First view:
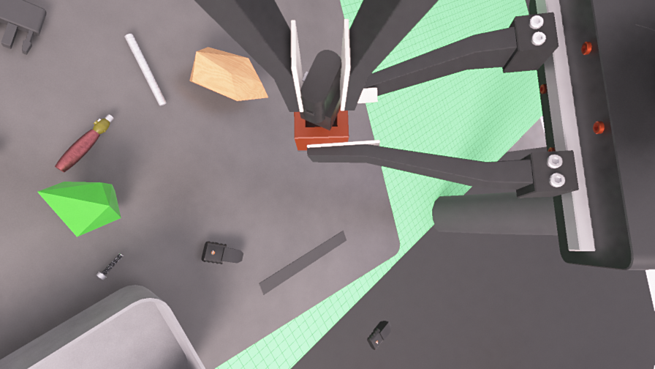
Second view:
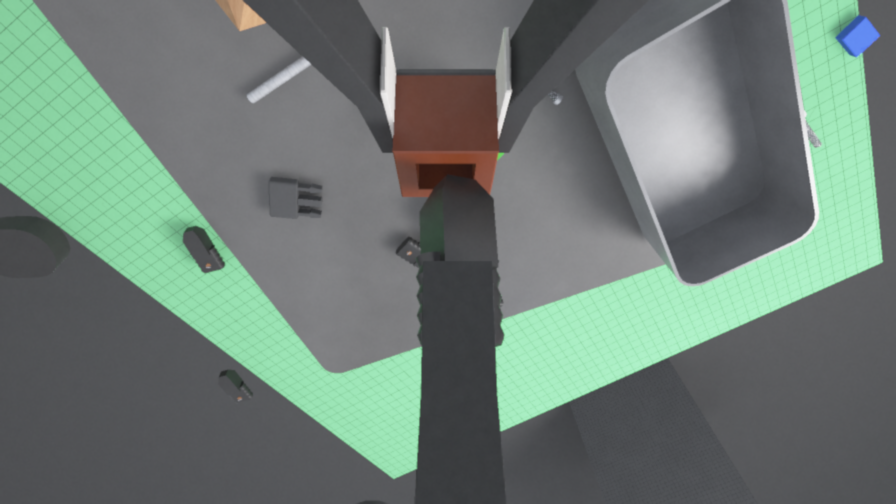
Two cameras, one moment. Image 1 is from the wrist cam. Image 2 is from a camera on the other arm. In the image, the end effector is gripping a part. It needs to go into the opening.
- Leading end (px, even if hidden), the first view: (322, 114)
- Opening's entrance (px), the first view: (321, 111)
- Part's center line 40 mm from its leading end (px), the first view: (321, 77)
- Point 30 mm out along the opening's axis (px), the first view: (320, 82)
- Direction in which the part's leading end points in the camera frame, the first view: [0.00, 0.12, 0.99]
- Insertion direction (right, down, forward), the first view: [0.00, 0.16, 0.99]
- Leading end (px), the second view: (454, 183)
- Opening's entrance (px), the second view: (445, 177)
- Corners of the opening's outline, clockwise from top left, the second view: (415, 163), (476, 163), (473, 189), (418, 189)
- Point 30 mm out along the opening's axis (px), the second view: (445, 290)
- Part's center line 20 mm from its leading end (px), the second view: (458, 258)
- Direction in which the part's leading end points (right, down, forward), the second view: [-0.04, -0.95, 0.31]
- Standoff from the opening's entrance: 2.1 mm
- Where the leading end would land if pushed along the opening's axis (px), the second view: (454, 176)
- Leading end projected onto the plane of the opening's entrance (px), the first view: (322, 116)
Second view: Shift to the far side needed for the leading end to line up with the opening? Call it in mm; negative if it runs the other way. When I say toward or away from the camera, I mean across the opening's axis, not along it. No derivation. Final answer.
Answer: 0.4
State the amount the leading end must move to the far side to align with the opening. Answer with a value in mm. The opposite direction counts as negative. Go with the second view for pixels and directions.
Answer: 0.4
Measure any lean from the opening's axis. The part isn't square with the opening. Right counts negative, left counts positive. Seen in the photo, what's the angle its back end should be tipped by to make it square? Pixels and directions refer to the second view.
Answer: 2°
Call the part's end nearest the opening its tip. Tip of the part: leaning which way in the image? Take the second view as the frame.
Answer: Left
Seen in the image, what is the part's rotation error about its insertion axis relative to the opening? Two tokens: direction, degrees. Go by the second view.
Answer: clockwise 25
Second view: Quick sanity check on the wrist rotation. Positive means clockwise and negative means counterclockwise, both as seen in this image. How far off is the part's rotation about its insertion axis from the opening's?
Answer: 25°
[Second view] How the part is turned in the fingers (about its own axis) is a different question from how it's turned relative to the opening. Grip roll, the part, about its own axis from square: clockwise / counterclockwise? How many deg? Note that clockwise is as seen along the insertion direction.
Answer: Clockwise, 25°
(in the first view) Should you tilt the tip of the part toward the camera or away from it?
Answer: toward
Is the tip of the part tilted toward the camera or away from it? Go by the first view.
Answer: away
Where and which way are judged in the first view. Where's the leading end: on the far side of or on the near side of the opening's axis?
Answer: Near side
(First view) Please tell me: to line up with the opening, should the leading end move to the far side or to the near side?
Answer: Far side
